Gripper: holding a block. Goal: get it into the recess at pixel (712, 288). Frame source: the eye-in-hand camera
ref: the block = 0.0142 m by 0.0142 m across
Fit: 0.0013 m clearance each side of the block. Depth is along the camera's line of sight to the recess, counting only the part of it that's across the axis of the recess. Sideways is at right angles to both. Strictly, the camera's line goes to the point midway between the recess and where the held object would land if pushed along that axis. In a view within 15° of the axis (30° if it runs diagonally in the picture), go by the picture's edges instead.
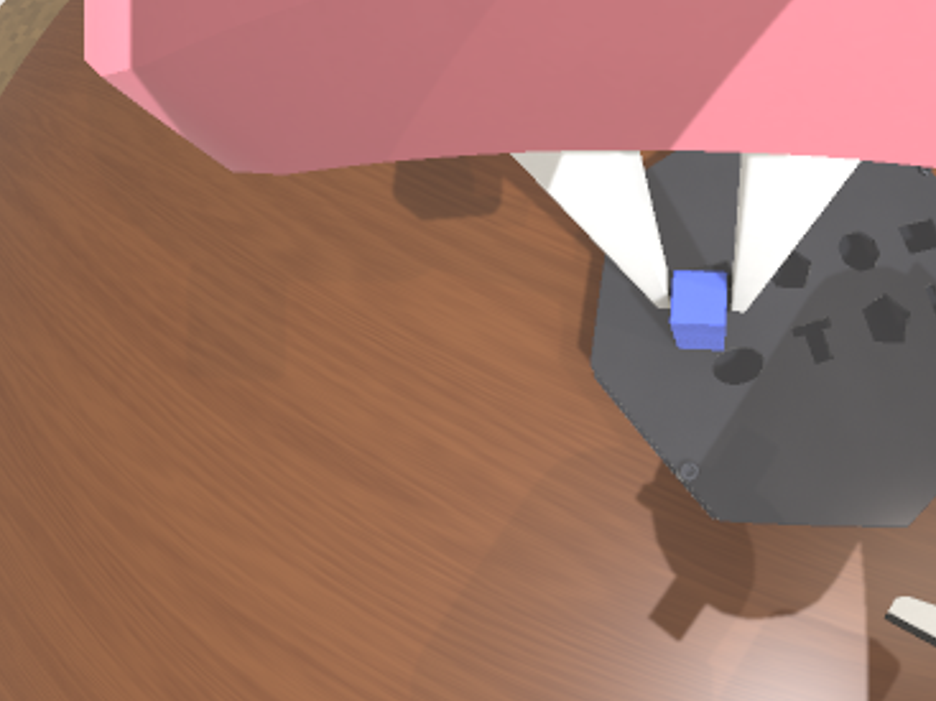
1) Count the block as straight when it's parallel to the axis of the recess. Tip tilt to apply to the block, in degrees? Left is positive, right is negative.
+7°
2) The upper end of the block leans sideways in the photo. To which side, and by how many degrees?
Left, 7°
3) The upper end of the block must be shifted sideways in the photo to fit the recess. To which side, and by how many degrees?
Right, 7°
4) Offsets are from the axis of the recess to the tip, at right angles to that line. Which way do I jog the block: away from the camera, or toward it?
away
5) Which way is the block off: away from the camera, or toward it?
toward
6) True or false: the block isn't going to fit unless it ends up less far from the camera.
False
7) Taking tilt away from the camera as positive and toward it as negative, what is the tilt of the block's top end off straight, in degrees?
-6°
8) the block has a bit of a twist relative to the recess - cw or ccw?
cw
